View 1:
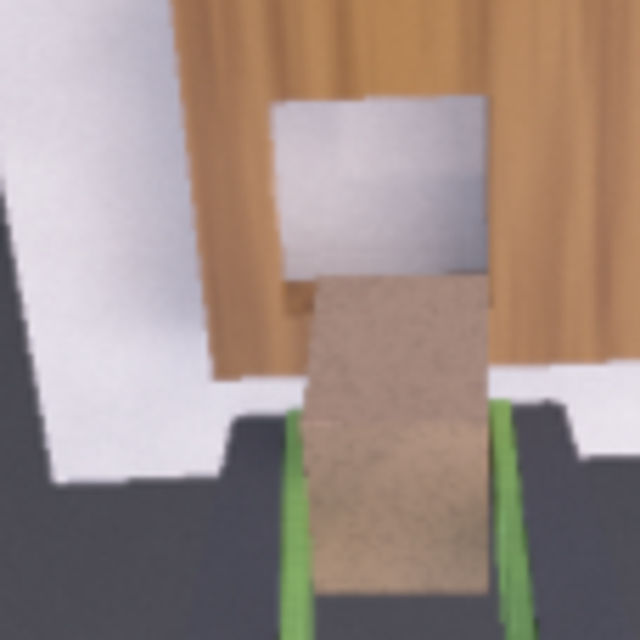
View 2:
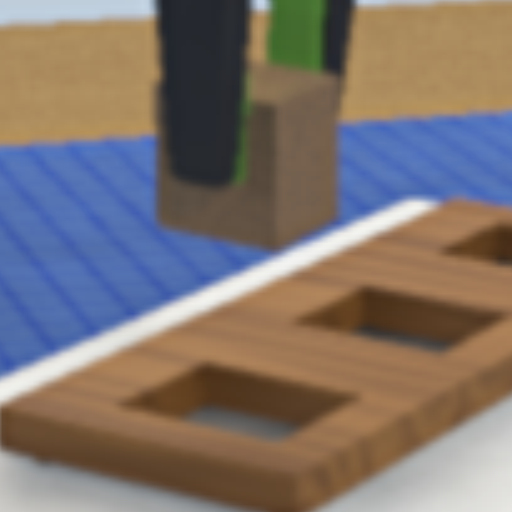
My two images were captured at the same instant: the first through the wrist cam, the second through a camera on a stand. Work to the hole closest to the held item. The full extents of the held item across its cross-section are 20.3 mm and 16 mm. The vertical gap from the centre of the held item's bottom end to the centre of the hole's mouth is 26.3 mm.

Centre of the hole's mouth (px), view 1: (383, 209)
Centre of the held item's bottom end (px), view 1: (406, 357)
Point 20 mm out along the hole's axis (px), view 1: (387, 319)
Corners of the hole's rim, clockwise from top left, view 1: (266, 103), (490, 95), (491, 307), (283, 316)
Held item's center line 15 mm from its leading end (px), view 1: (400, 460)
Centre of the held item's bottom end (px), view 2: (247, 223)
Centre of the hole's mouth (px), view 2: (240, 400)
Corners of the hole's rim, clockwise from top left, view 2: (114, 405), (206, 361), (364, 396), (276, 443)
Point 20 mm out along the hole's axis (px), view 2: (240, 268)
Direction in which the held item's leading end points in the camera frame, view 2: [-0.01, 0.94, 0.35]
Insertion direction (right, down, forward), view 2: [-0.03, 0.96, 0.29]
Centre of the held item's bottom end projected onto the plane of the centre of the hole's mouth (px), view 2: (247, 397)
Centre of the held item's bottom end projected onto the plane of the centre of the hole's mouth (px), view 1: (398, 209)

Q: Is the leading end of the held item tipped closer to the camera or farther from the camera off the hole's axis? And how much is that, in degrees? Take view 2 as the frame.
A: 4° farther

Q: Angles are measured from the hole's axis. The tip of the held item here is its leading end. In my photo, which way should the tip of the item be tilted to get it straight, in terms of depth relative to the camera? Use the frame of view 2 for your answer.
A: Toward the camera

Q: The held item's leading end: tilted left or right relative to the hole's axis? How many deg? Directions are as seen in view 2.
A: 1° right

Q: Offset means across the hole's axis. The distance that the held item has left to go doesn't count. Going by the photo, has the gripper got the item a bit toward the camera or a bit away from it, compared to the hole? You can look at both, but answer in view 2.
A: A bit away from the camera, 1.4 mm.
